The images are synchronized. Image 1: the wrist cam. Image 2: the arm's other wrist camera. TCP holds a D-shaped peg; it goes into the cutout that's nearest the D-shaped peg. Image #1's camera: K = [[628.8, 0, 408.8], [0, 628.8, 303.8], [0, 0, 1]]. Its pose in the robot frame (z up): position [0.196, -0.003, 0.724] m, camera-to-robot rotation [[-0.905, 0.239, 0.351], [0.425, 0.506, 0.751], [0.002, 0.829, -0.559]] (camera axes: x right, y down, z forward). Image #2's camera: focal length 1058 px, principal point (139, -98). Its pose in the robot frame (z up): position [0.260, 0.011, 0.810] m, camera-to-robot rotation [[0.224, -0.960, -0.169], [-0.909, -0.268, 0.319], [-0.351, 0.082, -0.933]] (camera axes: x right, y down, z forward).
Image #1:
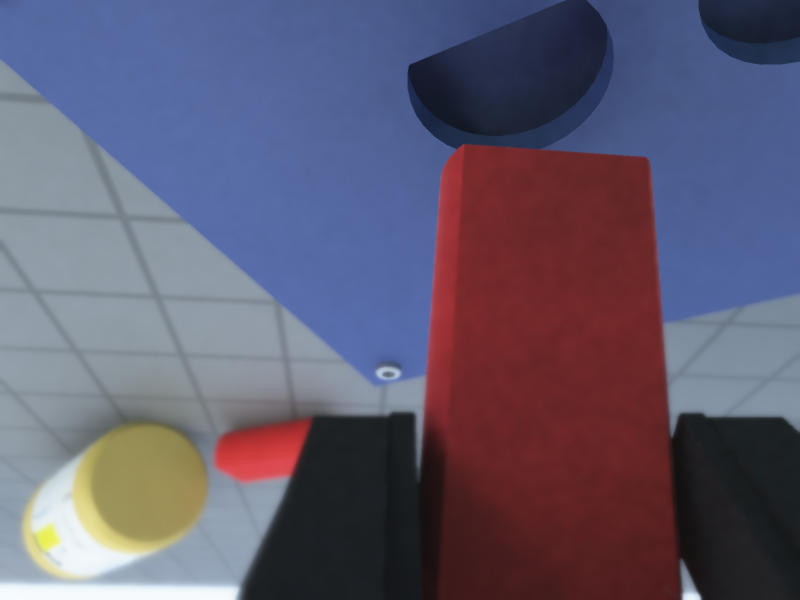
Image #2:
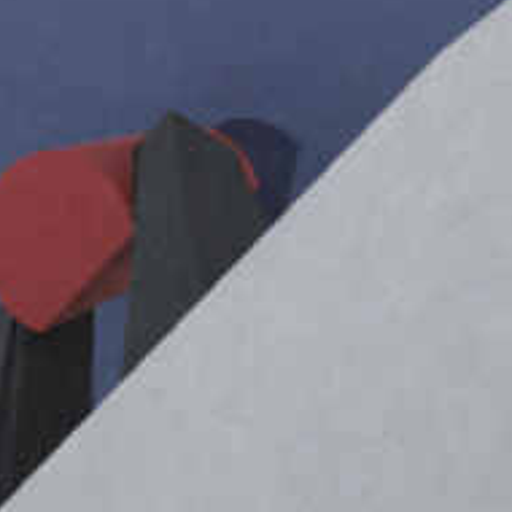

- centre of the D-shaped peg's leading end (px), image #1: (542, 185)
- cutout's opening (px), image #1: (508, 80)
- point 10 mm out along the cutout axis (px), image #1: (520, 159)
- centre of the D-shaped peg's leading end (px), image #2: (194, 196)
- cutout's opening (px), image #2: (250, 184)
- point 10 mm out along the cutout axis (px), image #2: (230, 210)
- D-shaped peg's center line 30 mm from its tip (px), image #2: (78, 234)
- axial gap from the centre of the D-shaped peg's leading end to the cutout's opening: 8.5 mm
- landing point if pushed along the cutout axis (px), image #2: (213, 175)
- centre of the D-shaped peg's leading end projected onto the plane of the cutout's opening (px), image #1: (531, 120)

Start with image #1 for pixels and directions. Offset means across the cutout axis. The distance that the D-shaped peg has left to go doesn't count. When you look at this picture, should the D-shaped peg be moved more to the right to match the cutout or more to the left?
left

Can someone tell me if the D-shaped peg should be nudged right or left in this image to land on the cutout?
It should be nudged left.

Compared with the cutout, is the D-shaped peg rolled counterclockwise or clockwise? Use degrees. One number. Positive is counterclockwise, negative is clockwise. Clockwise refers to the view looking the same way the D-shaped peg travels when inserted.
-26

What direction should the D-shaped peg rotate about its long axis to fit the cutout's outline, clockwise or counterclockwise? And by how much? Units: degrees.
counterclockwise, 26 degrees

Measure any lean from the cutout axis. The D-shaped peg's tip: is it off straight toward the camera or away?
Toward, by 10°.

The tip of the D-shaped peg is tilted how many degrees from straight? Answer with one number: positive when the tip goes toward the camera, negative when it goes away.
+10°

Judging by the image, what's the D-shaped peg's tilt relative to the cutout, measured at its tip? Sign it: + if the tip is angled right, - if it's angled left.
8°

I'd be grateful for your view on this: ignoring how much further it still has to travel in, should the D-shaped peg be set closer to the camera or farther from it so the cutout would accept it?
closer

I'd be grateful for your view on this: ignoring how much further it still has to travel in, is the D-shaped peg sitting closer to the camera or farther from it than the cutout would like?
farther
